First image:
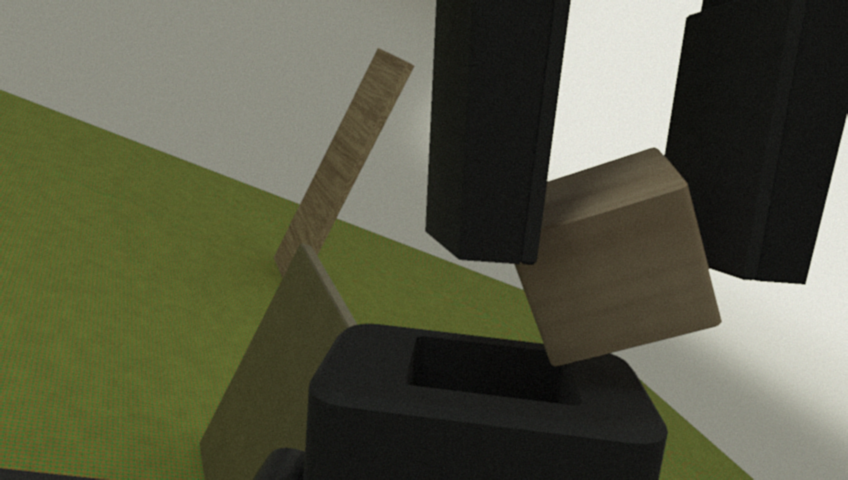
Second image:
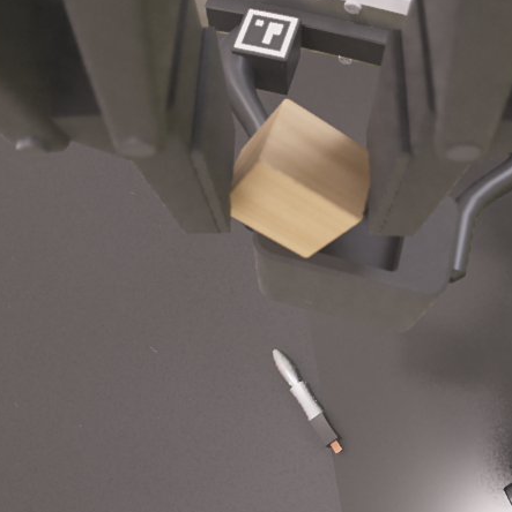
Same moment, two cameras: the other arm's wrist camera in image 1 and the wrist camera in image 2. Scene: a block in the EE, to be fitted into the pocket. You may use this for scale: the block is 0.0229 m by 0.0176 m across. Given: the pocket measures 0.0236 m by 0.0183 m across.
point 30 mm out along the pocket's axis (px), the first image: (517, 160)

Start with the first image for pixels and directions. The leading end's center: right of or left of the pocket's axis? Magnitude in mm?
17.6 mm right

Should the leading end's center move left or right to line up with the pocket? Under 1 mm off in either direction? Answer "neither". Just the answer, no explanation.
left
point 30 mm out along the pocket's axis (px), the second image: (374, 161)

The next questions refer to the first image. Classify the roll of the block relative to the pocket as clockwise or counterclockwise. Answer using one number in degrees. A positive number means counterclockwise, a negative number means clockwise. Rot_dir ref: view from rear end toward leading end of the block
-4

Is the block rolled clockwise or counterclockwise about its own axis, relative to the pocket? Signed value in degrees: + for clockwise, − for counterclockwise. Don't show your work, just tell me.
4
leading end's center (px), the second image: (274, 202)

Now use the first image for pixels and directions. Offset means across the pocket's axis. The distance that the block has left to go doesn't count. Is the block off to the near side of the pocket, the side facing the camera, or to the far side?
far

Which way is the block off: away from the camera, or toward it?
away
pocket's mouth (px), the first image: (491, 367)

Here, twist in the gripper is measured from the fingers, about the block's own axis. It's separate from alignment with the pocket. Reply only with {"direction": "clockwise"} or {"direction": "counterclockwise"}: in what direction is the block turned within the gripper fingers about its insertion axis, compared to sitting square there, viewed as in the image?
{"direction": "clockwise"}
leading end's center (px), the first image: (624, 315)
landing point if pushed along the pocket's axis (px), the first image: (614, 372)
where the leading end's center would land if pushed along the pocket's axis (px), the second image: (274, 218)

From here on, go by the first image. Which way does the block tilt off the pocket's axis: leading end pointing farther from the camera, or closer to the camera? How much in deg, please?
15 deg farther
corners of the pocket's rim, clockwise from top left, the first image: (416, 335), (564, 352), (583, 406), (403, 384)
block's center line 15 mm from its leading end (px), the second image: (309, 170)
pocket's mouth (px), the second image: (355, 224)
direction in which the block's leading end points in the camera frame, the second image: [-0.49, 0.33, 0.81]
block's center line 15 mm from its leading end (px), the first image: (596, 225)
